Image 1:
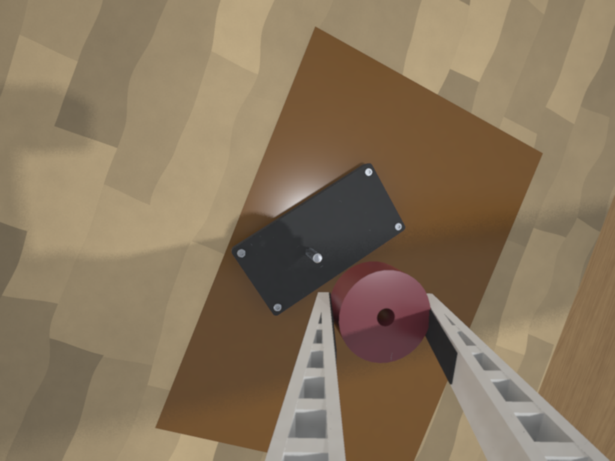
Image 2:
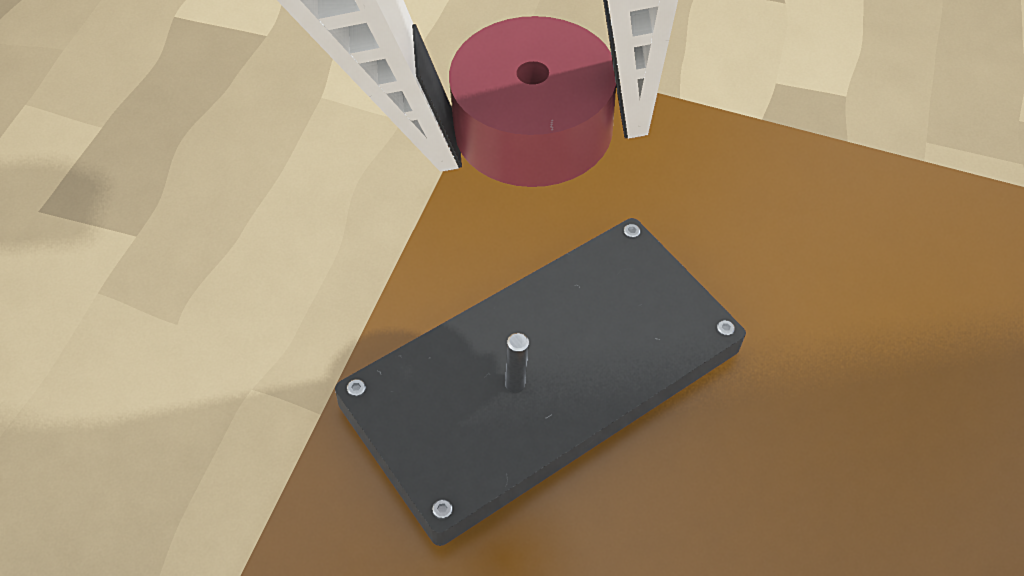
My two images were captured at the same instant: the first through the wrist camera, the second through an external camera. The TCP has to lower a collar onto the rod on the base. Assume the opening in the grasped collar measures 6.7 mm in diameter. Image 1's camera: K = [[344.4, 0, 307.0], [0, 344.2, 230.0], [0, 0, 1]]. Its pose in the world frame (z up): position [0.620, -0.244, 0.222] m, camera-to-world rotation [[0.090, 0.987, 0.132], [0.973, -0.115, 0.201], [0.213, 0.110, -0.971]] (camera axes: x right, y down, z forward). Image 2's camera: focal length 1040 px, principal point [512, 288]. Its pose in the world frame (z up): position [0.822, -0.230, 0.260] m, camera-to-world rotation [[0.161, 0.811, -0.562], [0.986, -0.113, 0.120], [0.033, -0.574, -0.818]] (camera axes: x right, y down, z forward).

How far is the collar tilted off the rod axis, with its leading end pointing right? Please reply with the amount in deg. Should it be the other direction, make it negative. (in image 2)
3
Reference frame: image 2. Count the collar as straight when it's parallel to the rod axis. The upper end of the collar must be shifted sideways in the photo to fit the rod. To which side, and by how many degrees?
Right, 3°
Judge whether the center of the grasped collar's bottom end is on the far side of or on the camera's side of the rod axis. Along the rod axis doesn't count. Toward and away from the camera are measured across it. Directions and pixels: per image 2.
camera's side
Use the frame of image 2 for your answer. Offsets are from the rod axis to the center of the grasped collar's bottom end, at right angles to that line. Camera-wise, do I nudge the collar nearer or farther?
farther
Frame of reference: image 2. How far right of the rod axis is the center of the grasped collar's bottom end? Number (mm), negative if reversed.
0
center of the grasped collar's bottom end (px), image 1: [370, 303]
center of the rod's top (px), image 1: [317, 258]
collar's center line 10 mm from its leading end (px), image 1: [380, 311]
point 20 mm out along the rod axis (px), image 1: [326, 264]
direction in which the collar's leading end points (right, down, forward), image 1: [-0.15, -0.11, 0.98]
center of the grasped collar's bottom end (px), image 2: [533, 127]
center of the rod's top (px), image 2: [518, 340]
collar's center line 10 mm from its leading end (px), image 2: [533, 93]
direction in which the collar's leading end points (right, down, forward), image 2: [0.03, 0.57, 0.82]
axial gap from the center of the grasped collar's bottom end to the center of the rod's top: 88 mm
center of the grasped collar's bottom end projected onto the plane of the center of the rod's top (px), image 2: [517, 344]
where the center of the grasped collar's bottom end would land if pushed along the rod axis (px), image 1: [317, 260]
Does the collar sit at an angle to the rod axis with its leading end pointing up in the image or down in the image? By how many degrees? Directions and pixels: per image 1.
0°
